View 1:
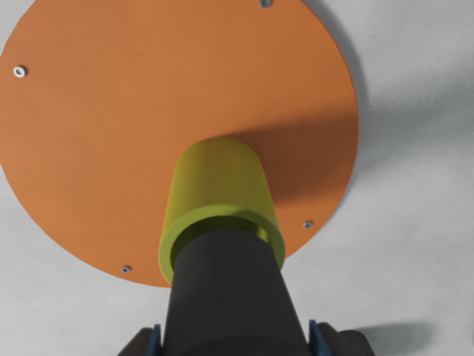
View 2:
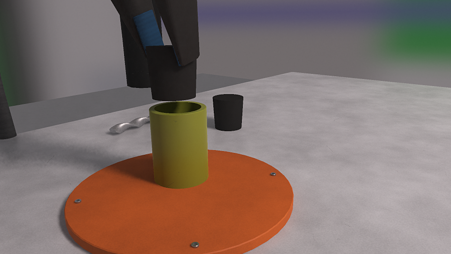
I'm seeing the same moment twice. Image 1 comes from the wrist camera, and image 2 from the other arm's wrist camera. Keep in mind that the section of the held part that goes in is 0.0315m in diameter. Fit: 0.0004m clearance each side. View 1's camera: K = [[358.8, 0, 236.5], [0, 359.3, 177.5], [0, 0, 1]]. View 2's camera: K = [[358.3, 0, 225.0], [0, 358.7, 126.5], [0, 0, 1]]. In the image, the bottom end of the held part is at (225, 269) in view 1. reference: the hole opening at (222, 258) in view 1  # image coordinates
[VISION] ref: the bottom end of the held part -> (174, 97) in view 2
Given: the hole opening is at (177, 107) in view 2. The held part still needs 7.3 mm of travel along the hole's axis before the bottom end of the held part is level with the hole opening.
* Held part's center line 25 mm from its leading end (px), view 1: (234, 348)
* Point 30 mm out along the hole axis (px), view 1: (226, 344)
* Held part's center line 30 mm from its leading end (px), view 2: (171, 52)
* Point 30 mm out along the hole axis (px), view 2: (175, 63)
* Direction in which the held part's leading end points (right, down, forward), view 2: [0.02, 0.97, 0.25]
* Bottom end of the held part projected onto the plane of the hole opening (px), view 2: (174, 107)
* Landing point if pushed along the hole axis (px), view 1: (224, 253)
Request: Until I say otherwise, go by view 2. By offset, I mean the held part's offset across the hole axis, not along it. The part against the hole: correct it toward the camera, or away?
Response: away
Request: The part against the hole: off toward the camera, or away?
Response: toward the camera
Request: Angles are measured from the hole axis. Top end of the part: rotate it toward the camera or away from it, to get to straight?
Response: Toward
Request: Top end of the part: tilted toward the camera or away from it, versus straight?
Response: Away
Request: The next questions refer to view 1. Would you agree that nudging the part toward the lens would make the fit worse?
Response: Yes
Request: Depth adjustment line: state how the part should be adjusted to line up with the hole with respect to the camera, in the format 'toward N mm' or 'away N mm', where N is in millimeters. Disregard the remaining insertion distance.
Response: away 2.2 mm
